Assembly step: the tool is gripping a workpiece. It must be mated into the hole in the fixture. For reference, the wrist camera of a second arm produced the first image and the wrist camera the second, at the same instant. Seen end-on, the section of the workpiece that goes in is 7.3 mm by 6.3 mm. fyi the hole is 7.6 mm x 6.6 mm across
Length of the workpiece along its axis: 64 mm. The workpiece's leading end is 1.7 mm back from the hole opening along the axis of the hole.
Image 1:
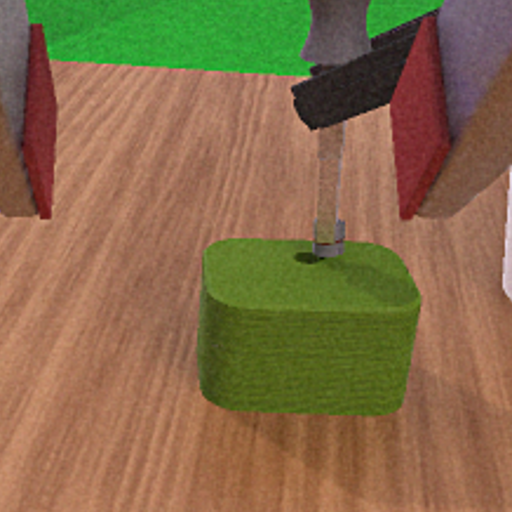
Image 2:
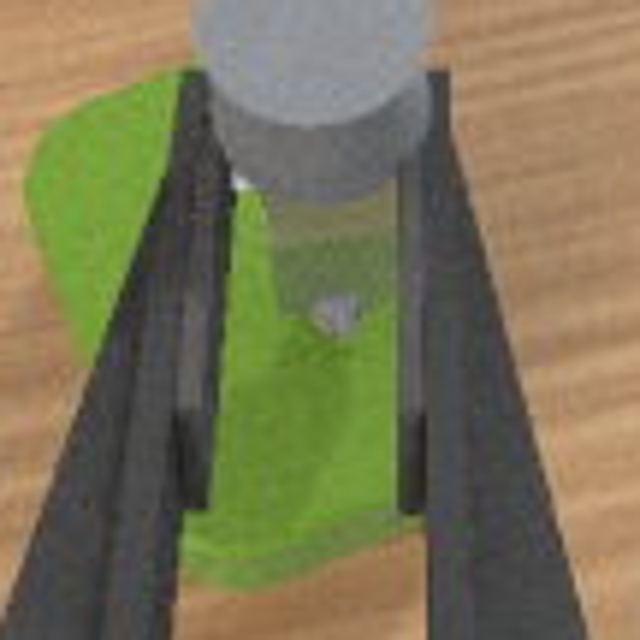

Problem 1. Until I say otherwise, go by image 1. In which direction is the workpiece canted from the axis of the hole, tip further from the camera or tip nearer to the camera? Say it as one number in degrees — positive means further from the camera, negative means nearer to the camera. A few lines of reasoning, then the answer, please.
If it were straight, the workpiece would be seen about 65° from end-on
It's seen about 63° from end-on
Its rear end leans 65 - 63 = 2° nearer to the camera, so its tip points further from the camera
=> 2

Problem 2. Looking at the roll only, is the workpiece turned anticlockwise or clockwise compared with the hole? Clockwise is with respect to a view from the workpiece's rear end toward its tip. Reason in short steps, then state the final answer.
Across its tip, its midline runs from [310, 250] to [341, 253]
Matched to the hole, that would run from [310, 252] to [341, 251]
So it's rolled about 14° clockwise
=> clockwise

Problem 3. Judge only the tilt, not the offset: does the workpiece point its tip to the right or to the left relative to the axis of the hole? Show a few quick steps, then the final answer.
Tip at [325, 252]
50 mm back along its center line: [336, 47]
If it were straight, that would be at [351, 46]
The difference has a component of 14.5 px to the left
At about 4.69 px/mm, that's 14.5 / 4.69 = 3.1 mm
Its rear end leans asin(3.1 / 50) = 4° that way, so its tip points to the right
=> right

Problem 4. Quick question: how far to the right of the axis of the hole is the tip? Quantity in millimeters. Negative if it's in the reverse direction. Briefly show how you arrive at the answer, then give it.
Tip at [325, 252], hole at [307, 257]
Gap along the axis ≈ 1.7 mm
Pushed straight in, it lands at [324, 258]
Its miss has a component of 17.7 px to the right
Scale that way ≈ 4.21 px/mm
Offset = 17.7 / 4.21 = 4.2 mm
=> 4.2

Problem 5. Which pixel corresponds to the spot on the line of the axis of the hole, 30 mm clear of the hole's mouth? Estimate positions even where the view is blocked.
[320, 140]

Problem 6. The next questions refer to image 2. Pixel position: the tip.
[338, 302]

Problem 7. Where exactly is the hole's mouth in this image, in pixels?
[322, 266]

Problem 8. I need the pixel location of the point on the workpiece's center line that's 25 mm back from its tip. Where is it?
[330, 213]

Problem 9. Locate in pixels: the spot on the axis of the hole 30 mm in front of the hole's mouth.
[325, 172]

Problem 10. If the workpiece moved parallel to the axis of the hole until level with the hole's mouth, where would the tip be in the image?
[338, 306]

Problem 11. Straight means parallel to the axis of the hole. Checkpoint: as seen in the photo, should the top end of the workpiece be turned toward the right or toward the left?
right

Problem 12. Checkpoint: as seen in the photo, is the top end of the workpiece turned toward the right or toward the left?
left

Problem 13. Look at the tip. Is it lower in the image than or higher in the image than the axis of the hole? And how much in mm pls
4.0 mm lower
